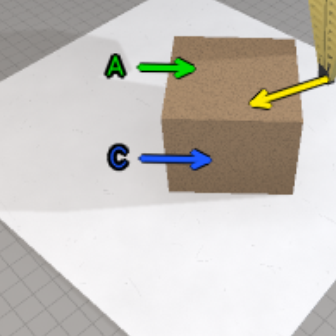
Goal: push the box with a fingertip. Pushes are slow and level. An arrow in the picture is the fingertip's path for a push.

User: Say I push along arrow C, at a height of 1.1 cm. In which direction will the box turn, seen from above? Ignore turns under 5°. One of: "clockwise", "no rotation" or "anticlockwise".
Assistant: anticlockwise

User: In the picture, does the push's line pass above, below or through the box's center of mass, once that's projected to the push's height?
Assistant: Below it

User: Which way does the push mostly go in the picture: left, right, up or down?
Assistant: right

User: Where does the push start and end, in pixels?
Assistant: From [142, 158] to [207, 159]
